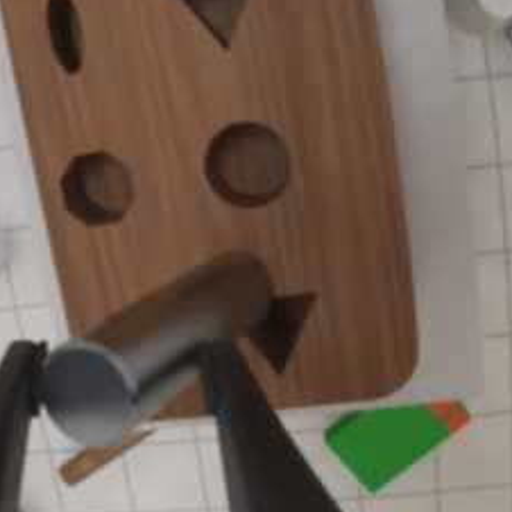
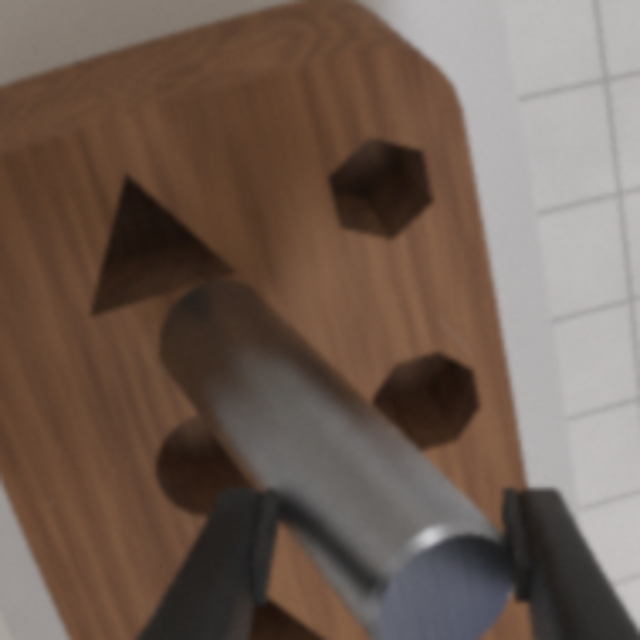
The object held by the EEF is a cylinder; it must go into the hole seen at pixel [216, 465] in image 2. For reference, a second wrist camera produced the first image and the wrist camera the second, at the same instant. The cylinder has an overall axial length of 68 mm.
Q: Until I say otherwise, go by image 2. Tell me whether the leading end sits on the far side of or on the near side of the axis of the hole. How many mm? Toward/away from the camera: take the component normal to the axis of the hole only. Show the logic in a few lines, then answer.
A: Leading end at (214, 334), hole at (216, 465)
Gap along the axis ≈ 7.2 mm
Pushed straight in, it lands at (208, 314)
Its miss has a component of 148.7 px to the near side
Scale that way ≈ 5.91 px/mm
Offset = 148.7 / 5.91 = 25.2 mm
Final answer: 25.2 mm to the near side

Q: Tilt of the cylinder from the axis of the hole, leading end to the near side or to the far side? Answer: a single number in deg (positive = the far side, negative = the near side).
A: -2

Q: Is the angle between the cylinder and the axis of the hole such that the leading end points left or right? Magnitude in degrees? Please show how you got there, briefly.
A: Leading end at (214, 334)
50 mm back along its center line: (367, 508)
If it were straight, that would be at (267, 526)
The difference has a component of 102.1 px right
At about 9.2 px/mm, that's 102.1 / 9.2 = 11.1 mm
Its tail end leans asin(11.1 / 50) = 13° that way, so its leading end points left
Final answer: 13° left
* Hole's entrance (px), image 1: (247, 165)
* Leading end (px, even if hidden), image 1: (237, 287)
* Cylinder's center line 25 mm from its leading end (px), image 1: (194, 318)
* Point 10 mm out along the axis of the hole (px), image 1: (242, 171)
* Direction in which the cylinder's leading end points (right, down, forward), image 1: [0.44, -0.32, 0.84]
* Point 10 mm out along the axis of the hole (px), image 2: (224, 499)
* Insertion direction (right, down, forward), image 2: [-0.23, -0.54, 0.81]
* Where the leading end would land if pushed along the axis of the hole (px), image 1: (241, 279)
